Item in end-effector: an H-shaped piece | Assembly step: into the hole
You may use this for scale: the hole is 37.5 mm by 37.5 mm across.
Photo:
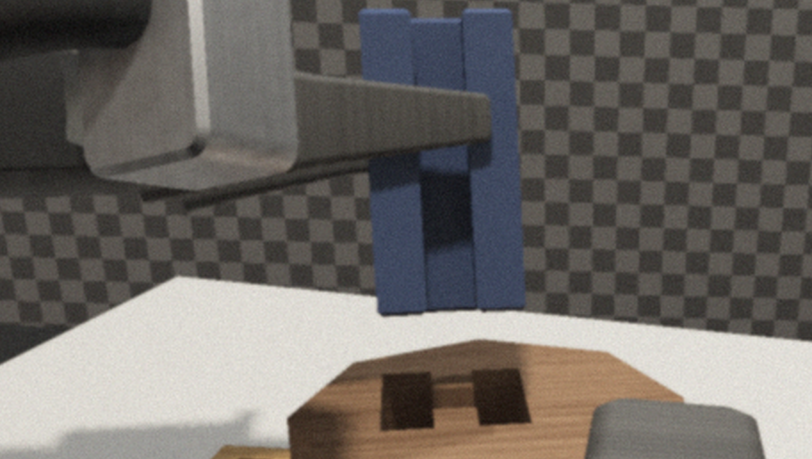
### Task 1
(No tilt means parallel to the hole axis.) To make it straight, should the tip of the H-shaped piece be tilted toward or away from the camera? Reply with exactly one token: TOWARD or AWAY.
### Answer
AWAY

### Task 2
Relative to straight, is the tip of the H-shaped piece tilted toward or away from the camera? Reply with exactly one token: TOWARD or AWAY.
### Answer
TOWARD

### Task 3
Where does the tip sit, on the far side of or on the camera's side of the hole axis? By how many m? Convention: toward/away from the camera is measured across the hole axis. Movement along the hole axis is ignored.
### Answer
0.0062 m to the far side

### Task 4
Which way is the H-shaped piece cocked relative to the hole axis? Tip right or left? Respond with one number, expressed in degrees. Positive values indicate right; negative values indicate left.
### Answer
1.0

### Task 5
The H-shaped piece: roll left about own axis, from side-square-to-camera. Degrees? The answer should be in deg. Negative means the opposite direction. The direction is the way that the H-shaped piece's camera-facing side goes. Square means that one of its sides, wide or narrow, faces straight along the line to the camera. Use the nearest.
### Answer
-1.3

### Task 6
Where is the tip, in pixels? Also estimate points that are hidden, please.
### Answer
(450, 311)

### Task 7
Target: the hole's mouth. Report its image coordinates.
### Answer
(453, 397)

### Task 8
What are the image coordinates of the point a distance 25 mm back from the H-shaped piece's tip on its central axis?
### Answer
(445, 214)

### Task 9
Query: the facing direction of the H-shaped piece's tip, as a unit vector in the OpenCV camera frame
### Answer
[0.04, 0.99, 0.11]

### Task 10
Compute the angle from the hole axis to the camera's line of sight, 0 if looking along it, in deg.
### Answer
66.7

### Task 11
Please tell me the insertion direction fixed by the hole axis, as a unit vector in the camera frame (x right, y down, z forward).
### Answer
[-0.02, 0.92, 0.38]

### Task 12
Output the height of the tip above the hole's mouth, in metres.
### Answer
0.0219

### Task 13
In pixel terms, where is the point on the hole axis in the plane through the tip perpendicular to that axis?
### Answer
(451, 319)
